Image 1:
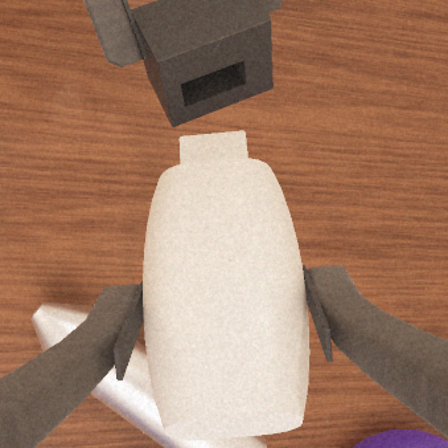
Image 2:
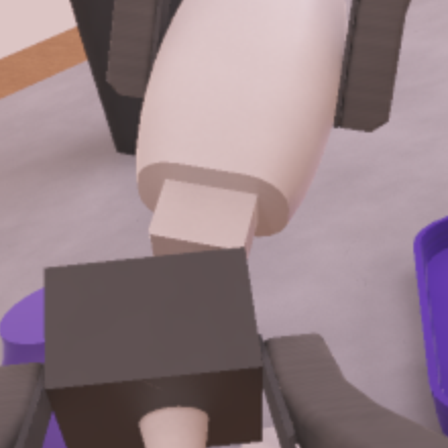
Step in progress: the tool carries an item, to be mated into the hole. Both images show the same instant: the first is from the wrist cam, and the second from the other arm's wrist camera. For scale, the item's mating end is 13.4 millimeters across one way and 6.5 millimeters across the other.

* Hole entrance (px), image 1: (214, 84)
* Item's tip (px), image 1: (213, 142)
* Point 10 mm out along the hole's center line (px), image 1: (233, 117)
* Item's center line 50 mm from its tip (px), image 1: (231, 389)
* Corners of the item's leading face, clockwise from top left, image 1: (180, 136), (243, 130), (244, 147), (184, 153)
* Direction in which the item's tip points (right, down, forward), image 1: [-0.07, -0.83, 0.55]
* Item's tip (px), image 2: (195, 254)
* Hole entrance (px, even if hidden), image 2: (163, 305)
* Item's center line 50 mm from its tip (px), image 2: (269, 7)
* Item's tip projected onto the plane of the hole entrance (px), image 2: (203, 319)
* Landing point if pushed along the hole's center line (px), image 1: (194, 107)
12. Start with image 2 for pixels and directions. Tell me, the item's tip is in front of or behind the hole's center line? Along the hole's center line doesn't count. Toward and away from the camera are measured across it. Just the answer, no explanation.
Behind
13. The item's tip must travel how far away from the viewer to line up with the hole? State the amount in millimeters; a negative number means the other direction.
-4.9
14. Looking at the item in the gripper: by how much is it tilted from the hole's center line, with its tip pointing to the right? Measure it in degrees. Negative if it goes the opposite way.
-20
